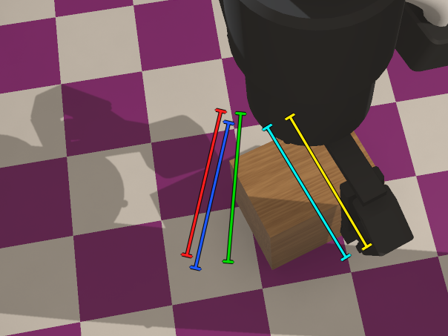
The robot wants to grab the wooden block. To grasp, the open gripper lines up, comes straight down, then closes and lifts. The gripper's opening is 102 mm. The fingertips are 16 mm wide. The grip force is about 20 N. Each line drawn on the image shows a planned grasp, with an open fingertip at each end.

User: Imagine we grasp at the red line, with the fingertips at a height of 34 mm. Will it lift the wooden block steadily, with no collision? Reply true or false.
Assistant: false
